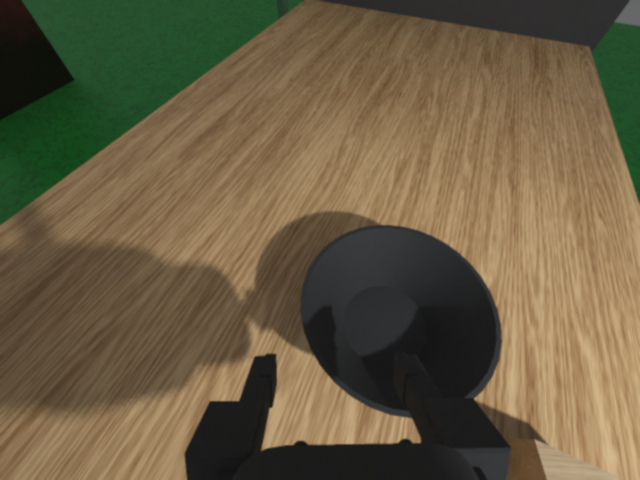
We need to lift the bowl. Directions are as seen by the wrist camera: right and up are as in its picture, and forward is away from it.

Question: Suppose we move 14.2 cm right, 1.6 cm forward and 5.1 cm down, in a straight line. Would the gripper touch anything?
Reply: Yes

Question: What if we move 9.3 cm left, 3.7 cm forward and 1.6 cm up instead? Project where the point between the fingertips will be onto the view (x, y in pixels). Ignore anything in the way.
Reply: (201, 321)

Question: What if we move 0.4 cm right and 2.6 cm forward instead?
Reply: (339, 350)

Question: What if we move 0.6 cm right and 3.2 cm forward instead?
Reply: (341, 346)

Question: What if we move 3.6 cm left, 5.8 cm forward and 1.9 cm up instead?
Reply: (285, 309)

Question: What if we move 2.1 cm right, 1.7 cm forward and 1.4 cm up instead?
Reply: (367, 333)

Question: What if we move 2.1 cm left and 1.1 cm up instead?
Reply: (298, 349)

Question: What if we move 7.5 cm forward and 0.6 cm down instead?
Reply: (330, 335)

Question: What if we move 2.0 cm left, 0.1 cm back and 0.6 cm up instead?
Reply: (299, 358)
